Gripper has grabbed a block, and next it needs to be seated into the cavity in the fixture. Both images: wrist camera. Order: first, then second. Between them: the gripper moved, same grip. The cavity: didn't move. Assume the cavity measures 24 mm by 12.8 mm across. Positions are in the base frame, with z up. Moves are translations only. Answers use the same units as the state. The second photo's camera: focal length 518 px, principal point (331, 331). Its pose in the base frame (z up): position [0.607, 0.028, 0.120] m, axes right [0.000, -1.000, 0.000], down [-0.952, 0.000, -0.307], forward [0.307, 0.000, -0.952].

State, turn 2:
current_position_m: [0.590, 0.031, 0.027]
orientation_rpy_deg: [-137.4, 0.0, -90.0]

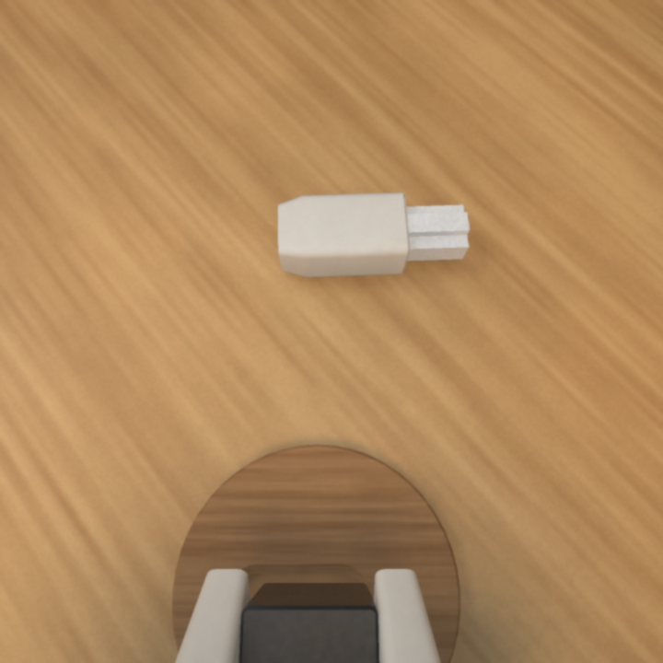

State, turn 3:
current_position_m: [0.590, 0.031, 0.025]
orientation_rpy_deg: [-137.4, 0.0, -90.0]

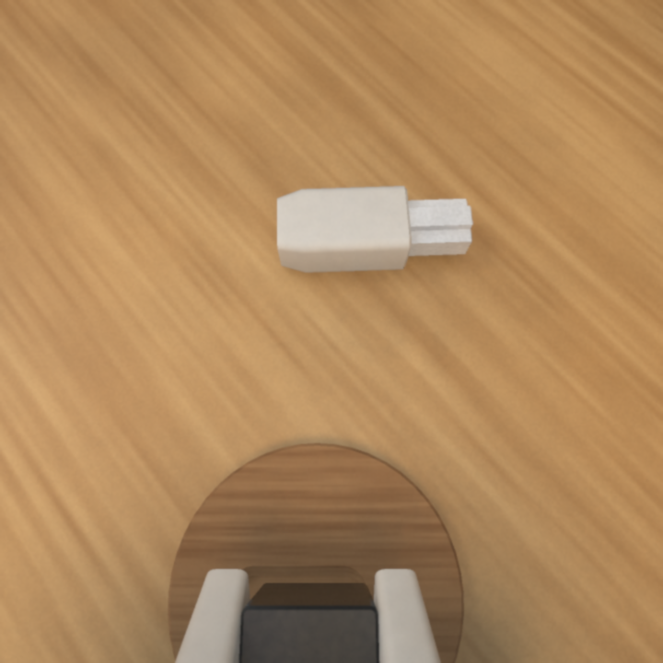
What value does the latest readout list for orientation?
[-137.4, 0.0, -90.0]
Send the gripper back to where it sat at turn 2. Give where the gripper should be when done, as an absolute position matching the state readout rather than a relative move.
[0.590, 0.031, 0.027]
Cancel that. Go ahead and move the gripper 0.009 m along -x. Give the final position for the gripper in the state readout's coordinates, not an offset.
[0.581, 0.031, 0.025]
